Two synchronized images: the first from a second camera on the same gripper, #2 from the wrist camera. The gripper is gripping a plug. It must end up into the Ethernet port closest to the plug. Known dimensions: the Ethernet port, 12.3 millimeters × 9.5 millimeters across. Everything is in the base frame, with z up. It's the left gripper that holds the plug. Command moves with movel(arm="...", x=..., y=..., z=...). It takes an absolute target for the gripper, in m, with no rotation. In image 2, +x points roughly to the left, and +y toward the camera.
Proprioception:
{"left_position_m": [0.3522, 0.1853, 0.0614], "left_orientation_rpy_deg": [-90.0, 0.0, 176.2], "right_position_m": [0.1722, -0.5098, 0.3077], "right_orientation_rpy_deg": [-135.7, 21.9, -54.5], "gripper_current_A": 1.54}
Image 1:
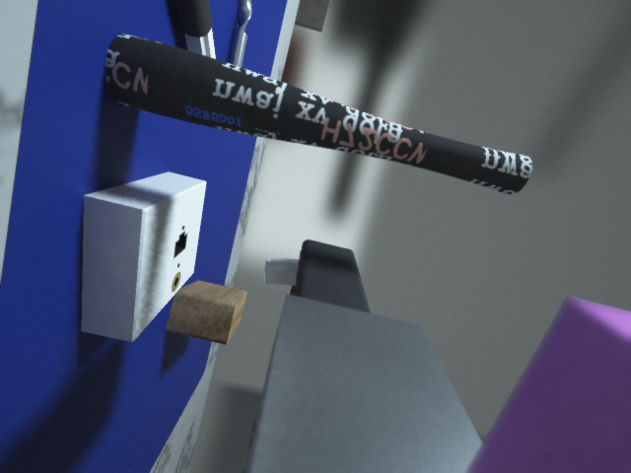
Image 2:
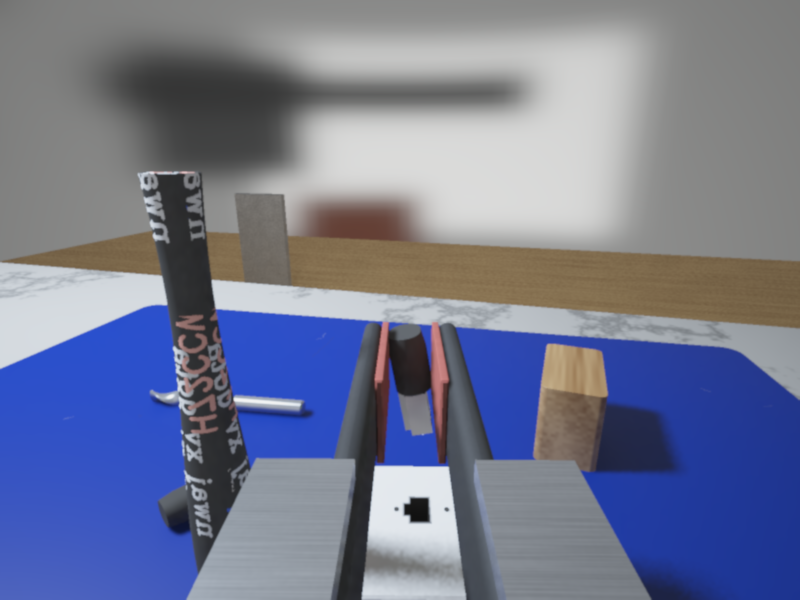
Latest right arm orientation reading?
[-135.7, 21.9, -54.5]

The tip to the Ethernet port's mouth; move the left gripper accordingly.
movel(arm="left", x=0.3521, y=0.1808, z=0.0214)

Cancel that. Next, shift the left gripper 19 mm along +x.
movel(arm="left", x=0.3712, y=0.1853, z=0.0614)
